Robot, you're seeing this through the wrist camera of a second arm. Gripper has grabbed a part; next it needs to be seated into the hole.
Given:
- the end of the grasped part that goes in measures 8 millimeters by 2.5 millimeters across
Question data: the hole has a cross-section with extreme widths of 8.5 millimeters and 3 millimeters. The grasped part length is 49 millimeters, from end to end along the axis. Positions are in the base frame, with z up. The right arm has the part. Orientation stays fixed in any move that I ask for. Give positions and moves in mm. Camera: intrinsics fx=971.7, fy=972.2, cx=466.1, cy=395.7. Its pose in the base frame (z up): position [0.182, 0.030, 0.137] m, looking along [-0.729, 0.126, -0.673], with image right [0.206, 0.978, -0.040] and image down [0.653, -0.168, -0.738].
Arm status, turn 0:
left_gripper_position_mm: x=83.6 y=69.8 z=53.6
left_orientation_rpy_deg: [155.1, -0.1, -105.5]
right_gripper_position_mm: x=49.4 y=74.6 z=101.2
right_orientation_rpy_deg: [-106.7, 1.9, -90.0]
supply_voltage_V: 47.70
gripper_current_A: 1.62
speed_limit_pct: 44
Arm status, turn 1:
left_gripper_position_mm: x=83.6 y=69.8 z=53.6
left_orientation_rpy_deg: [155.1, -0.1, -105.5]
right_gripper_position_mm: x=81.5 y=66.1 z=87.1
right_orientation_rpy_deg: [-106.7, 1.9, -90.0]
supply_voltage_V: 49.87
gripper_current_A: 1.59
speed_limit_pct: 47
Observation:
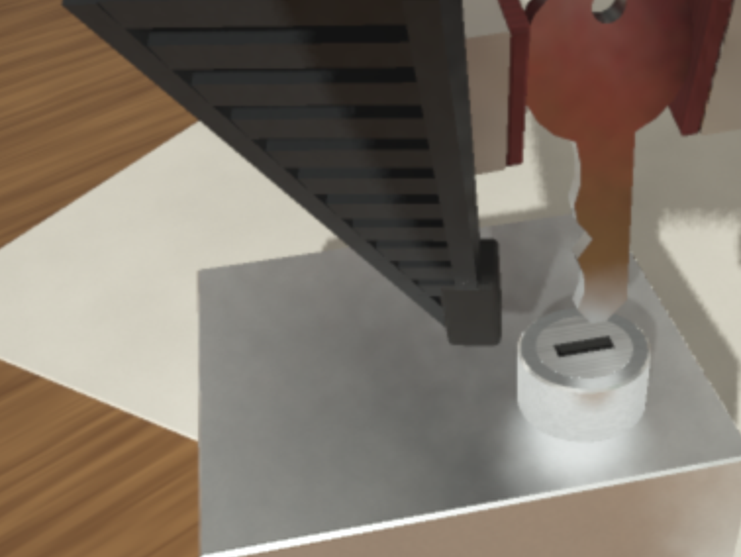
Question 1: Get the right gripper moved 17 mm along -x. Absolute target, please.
x=64.5 y=66.1 z=87.1
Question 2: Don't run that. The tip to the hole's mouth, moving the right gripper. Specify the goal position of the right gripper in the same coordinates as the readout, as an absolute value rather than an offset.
x=83.3 y=63.8 z=83.4
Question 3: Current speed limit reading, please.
47%
